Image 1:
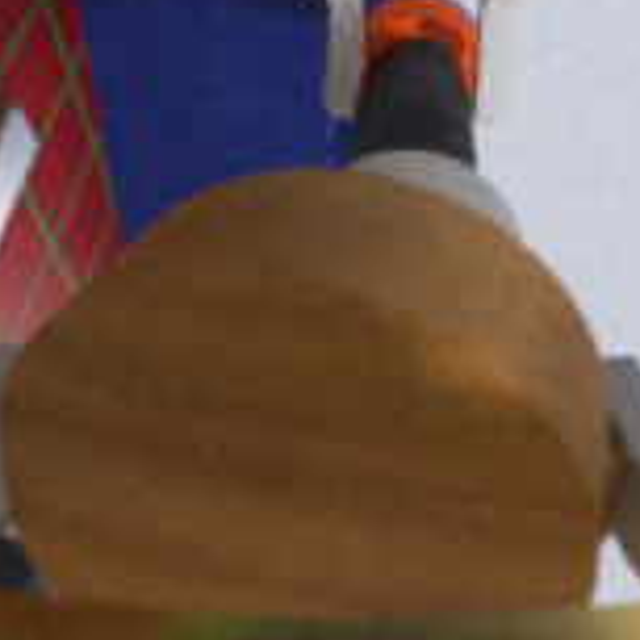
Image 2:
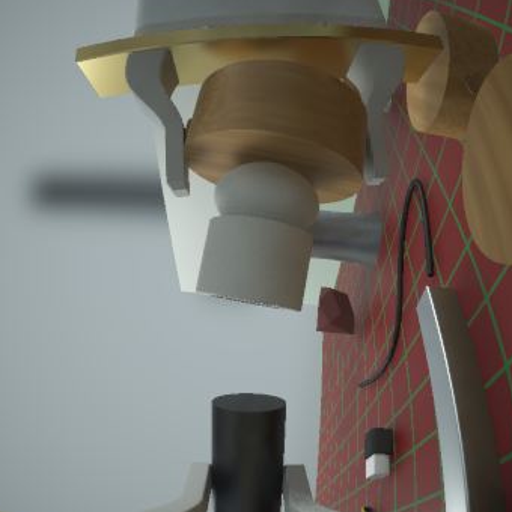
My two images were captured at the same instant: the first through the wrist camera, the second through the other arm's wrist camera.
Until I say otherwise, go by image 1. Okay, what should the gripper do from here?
Swing the gripped cover's rear end 10 degrees right, pivoting on its leading end. Move the gripped cover 0.7 mm left and 2.7 mm towards the camera. Then slide it straight on.
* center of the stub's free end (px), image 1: [411, 162]
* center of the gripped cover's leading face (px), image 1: [412, 252]
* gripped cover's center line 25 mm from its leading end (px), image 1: [365, 354]
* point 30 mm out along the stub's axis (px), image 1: [406, 249]
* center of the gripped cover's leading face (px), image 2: [247, 302]
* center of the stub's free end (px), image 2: [249, 401]
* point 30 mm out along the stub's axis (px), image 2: [251, 283]
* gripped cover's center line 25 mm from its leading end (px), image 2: [265, 209]
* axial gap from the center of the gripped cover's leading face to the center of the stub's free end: 25.1 mm
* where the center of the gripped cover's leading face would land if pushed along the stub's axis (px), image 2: [246, 399]
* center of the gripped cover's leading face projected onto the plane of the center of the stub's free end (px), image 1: [415, 180]
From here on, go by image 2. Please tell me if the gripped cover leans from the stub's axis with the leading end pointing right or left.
left
